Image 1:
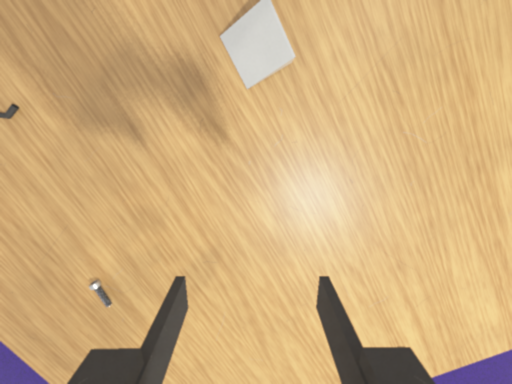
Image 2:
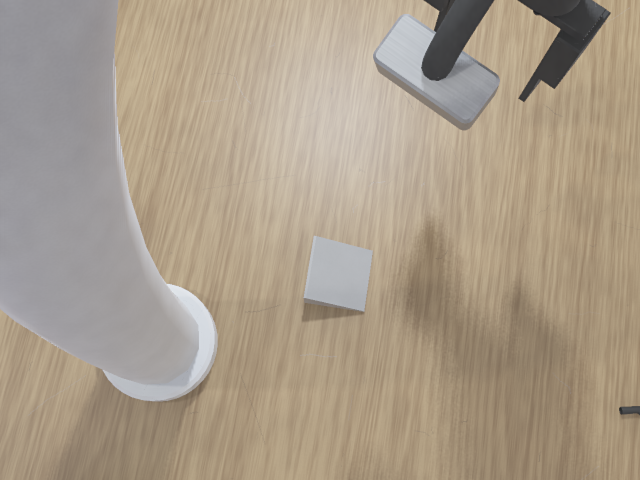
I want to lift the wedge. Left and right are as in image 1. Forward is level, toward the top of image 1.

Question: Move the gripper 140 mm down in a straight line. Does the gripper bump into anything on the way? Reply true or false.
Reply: false
